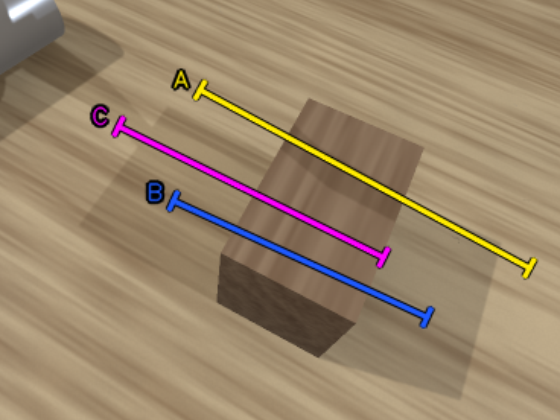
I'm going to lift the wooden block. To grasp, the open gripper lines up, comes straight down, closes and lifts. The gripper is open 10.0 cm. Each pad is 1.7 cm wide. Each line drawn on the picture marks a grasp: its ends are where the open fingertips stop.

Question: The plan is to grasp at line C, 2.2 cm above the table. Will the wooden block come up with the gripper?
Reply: Yes
